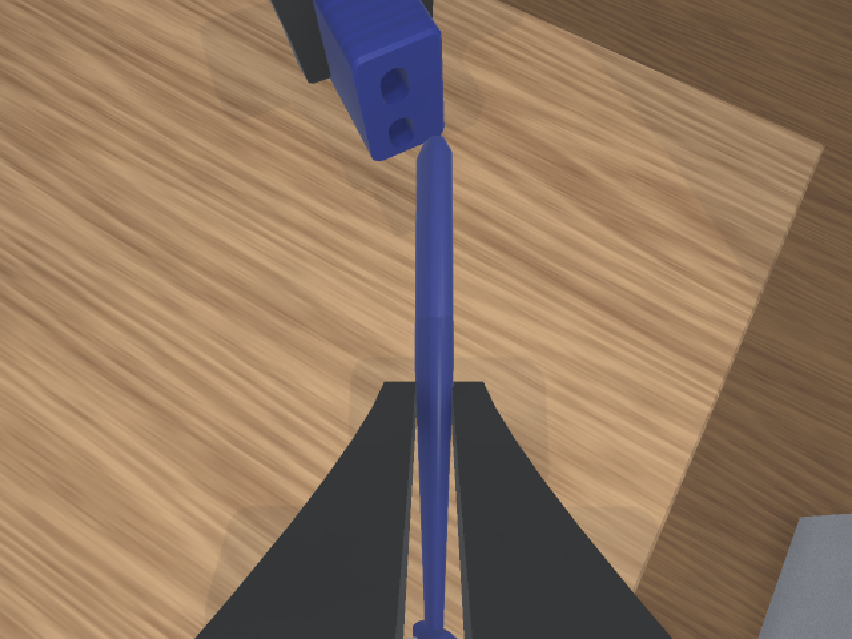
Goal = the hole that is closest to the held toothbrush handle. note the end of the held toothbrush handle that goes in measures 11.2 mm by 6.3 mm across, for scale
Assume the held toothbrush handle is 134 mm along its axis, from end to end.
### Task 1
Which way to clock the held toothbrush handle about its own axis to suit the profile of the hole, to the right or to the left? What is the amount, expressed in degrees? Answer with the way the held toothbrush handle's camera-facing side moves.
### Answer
Left, 30 degrees
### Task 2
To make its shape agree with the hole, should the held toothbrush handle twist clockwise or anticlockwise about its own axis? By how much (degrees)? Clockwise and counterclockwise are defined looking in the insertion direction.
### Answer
Anticlockwise, 30 degrees
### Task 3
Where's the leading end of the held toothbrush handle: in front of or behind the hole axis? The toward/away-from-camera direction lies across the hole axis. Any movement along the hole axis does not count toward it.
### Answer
In front
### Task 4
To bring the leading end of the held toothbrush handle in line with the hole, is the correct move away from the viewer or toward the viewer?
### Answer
Away
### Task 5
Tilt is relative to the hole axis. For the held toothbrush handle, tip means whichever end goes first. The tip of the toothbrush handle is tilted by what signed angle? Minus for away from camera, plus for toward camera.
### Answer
+3°
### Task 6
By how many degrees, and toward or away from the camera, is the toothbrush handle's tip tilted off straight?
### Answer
3 degrees, toward the camera.
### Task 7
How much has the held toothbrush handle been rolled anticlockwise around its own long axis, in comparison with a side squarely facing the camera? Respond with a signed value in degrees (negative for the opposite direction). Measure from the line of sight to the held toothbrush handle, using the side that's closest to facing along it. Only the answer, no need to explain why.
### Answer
-30
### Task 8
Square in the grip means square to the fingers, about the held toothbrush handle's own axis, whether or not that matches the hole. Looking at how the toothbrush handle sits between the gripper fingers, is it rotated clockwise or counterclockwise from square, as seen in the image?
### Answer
Clockwise
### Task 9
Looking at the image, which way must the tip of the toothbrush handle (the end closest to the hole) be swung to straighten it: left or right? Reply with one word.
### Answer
left
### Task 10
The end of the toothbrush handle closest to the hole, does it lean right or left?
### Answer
It leans right.
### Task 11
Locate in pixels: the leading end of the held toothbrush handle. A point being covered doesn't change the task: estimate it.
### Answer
[433, 141]
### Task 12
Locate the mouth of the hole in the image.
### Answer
[395, 86]
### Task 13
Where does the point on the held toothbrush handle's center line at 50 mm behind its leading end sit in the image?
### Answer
[433, 348]
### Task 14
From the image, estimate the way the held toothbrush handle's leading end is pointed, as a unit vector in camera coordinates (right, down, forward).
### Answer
[0.00, -0.98, 0.19]
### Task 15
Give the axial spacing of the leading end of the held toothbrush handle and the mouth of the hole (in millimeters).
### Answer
23.3 mm
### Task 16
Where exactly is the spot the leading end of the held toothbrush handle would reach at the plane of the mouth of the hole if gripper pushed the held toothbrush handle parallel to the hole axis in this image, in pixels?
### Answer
[394, 73]
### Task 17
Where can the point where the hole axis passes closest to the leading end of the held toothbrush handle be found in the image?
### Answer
[433, 153]
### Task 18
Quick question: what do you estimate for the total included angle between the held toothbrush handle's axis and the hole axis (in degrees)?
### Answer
27 degrees
